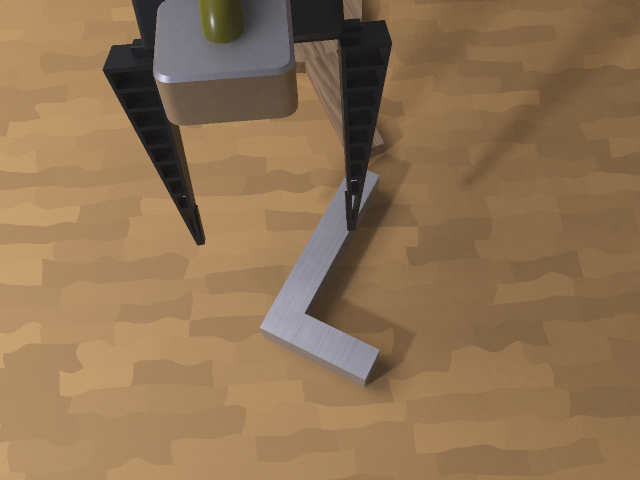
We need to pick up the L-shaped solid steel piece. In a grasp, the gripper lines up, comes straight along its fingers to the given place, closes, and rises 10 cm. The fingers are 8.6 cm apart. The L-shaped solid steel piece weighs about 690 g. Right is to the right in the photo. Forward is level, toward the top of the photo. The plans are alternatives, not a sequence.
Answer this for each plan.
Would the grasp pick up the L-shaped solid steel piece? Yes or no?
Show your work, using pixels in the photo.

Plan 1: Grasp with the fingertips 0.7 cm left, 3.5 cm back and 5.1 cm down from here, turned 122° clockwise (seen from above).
Open fingertips: [239, 374] and [302, 261]
Their height above the table: 1.8 cm
Way in: a finger hits the L-shaped solid steel piece at [309, 260].
Answer: No

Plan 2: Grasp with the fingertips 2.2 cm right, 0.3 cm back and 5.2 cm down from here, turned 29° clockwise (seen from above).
Open fingertips: [258, 247] and [375, 294]
Their height above the table: 1.7 cm
Way in: clear.
The fingers overlap it by 0.7 cm from their tips.
Width at the pads: 2.1 cm
Once gripped, the pads press on it head-on.
Weight: about 690 g
Center of mass: [326, 280]
The pads can hold that.
Answer: Yes

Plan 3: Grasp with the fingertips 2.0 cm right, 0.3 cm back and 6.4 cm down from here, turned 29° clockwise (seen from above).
Open fingertips: [258, 254] and [372, 300]
Their height above the table: 0.5 cm
Way in: clear.
The fingers overlap it by 2.0 cm from their tips.
Width at the pads: 2.1 cm
Once gripped, the pads press on it head-on.
Weight: about 690 g
Center of mass: [326, 280]
The pads can hold that.
Answer: Yes

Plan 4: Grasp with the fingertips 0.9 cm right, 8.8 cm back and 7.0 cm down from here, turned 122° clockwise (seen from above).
Open fingertips: [264, 465] and [327, 344]
Their height above the table: -0.1 cm
Way in: a finger hits the L-shaped solid steel piece at [346, 343].
Answer: No

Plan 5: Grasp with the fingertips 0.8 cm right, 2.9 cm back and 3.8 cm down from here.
Open fingertips: [226, 307] and [361, 294]
Their height above the table: 3.1 cm
Way in: clear.
Between the pads: nothing. They close 0.9 cm short of it.
Answer: No

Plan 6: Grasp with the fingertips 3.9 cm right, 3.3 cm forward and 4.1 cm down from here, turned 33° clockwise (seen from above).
Open fingertips: [286, 189] and [398, 241]
Their height above the table: 2.8 cm
Way in: clear.
Between the pads: nothing. They close 0.5 cm short of it.
Answer: No
